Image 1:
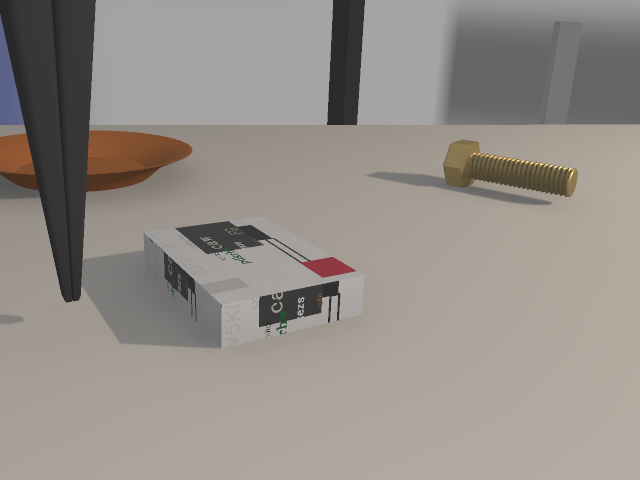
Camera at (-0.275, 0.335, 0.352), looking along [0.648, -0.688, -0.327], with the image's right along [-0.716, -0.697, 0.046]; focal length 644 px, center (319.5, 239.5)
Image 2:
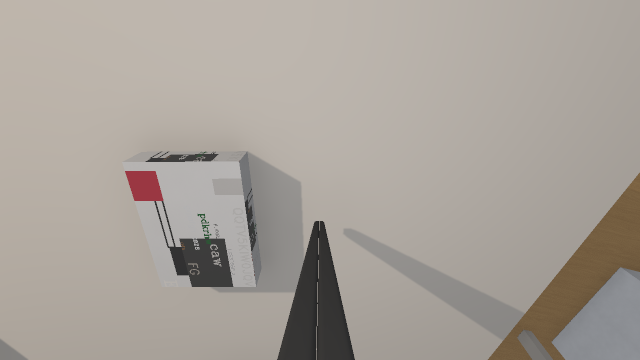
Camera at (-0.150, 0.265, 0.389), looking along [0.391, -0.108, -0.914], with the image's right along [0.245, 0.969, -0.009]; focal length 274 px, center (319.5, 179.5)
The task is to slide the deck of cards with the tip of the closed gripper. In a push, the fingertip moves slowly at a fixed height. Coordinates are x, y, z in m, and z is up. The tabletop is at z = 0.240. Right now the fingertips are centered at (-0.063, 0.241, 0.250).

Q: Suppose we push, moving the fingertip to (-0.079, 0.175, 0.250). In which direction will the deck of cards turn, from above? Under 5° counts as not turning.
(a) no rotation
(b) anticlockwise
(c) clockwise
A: a
